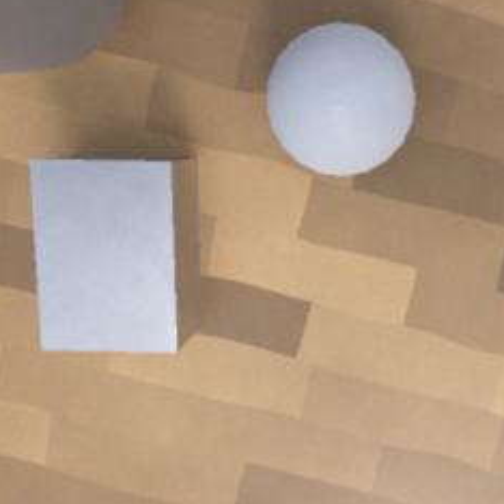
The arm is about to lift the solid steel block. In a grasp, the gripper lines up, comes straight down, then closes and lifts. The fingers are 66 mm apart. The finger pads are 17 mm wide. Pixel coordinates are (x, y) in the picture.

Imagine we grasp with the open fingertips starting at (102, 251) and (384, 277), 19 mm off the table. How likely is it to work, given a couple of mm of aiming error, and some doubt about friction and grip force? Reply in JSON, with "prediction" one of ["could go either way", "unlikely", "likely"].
{"prediction": "unlikely"}
